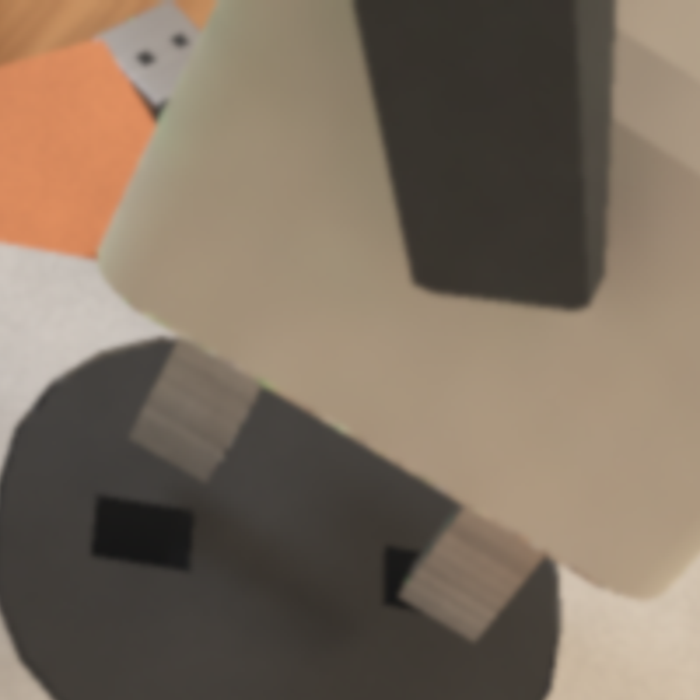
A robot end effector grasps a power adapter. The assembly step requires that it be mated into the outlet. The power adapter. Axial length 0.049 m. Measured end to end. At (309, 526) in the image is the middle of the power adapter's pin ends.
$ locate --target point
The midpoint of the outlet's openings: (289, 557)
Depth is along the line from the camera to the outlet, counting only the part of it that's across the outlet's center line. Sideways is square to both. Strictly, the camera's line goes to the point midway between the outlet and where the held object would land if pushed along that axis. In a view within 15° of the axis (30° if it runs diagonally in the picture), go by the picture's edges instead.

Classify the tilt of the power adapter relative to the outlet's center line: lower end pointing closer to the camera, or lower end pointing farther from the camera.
closer
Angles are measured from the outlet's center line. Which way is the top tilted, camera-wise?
Away from the camera.
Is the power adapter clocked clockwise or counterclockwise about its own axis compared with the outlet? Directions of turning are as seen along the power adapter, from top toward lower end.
clockwise
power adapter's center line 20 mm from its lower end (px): (434, 337)
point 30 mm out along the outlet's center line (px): (447, 352)
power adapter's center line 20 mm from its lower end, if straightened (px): (414, 389)
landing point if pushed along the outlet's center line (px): (286, 557)
